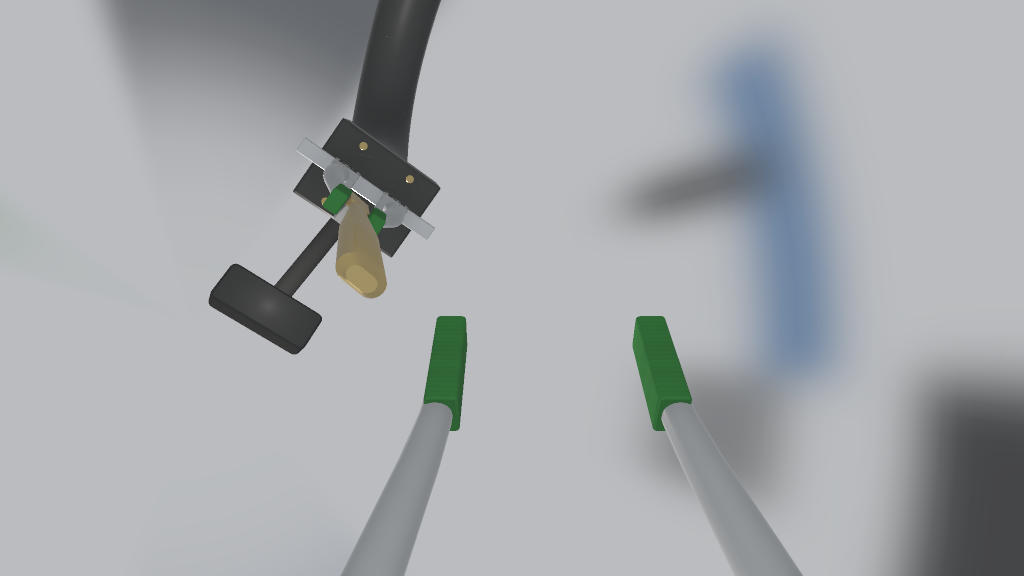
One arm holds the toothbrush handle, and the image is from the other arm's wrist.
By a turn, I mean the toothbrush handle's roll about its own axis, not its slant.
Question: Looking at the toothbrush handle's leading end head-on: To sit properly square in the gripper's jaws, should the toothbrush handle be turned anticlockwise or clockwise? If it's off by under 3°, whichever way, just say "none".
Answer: Anticlockwise
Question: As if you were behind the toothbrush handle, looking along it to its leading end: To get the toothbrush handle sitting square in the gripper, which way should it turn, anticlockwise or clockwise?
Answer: Clockwise
